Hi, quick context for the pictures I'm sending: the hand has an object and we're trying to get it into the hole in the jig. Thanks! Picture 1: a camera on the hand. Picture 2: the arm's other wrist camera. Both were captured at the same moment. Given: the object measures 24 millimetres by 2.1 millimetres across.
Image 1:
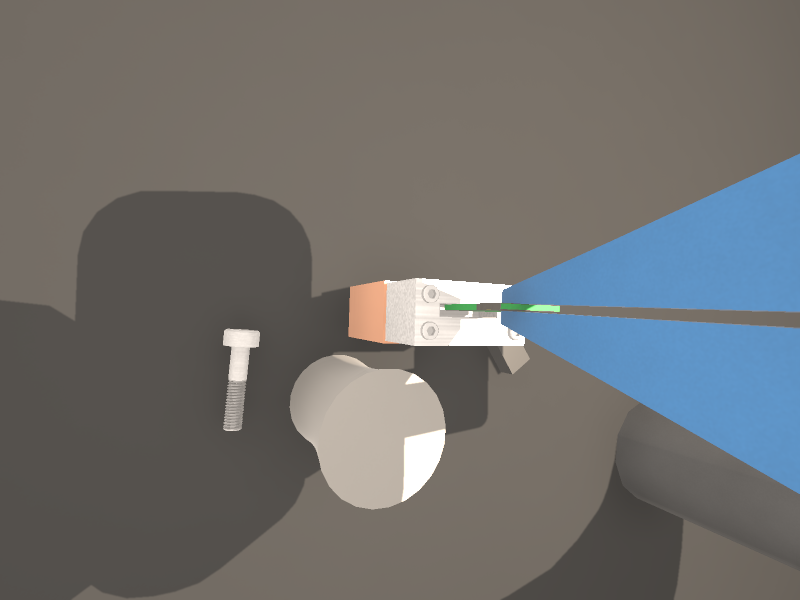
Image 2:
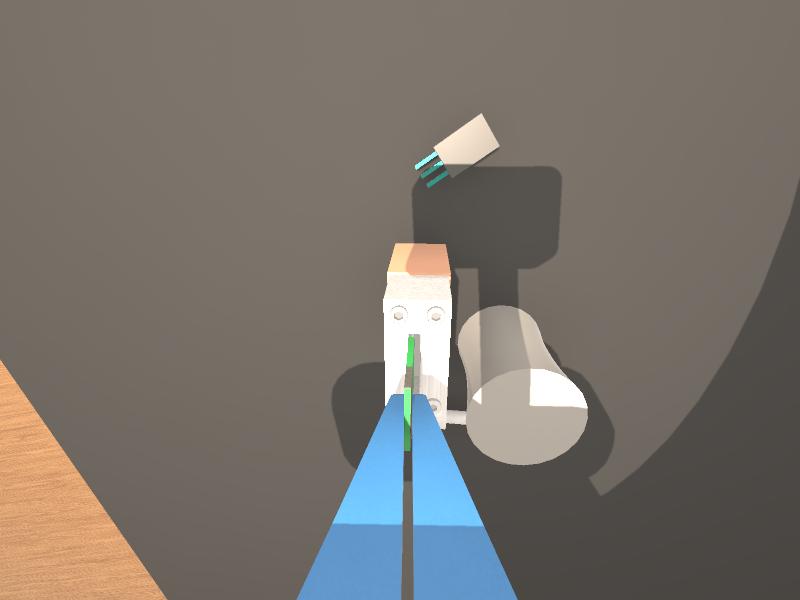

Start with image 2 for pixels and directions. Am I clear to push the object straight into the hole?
Not yet. Shift the object 0.1 cm to the right. Then slide it straight in.
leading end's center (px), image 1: [471, 308]
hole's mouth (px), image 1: [470, 311]
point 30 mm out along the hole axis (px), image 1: [525, 311]
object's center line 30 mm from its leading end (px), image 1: [526, 307]
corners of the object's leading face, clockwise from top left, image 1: [444, 304], [496, 306], [496, 312], [443, 310]
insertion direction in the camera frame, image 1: [-0.42, 0.03, 0.91]
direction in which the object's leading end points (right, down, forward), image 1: [-0.42, 0.03, 0.91]
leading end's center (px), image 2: [411, 364]
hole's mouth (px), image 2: [413, 365]
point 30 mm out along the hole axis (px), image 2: [411, 417]
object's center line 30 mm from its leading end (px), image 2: [407, 416]
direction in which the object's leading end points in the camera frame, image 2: [0.06, -0.38, 0.92]
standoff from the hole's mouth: 0.0 cm
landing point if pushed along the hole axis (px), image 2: [411, 364]
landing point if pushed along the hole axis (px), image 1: [470, 308]
